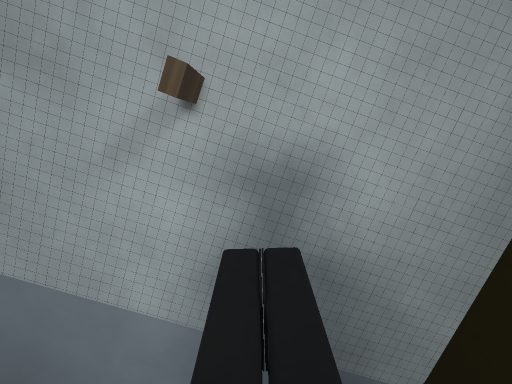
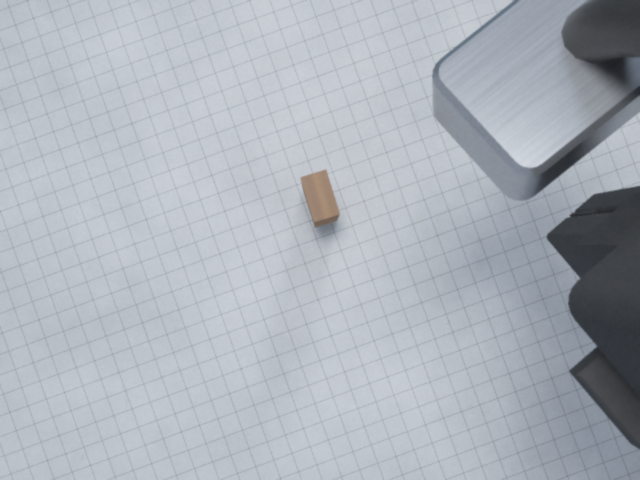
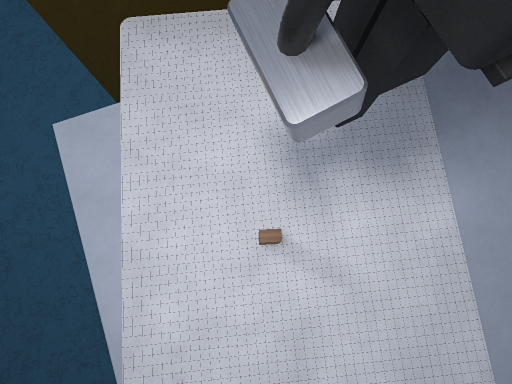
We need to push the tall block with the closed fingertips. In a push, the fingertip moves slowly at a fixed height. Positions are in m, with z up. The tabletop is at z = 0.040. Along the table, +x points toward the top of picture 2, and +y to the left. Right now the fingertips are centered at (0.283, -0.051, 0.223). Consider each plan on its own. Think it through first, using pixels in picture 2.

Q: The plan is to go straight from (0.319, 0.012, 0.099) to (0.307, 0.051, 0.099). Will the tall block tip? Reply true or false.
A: Center of mass: (320, 200)
Path: (385, 176) to (309, 200)
The push is 0.059 m up, and the edge of the base is 0.007 m past the center of mass.
Tipping takes table friction over about 0.1, and most tables have more.
Answer: true

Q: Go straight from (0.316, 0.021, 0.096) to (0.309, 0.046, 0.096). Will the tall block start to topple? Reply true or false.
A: Center of mass: (320, 200)
Path: (367, 182) to (319, 197)
The push is 0.056 m up, and the edge of the base is 0.007 m past the center of mass.
Tipping takes table friction over about 0.1, and most tables have more.
Answer: true

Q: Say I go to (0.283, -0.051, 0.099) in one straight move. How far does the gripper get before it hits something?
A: Path of the gripper's tip: (592, 239) to (508, 246)
Height above the table: 0.183 m to 0.059 m
Nothing is in the way.
Answer: All the way

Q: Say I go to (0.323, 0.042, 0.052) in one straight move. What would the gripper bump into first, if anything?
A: Path of the gripper's tip: (592, 239) to (326, 178)
Height above the table: 0.183 m to 0.012 m
After 0.161 m, a finger hits the tall block at (329, 185).
Answer: The tall block
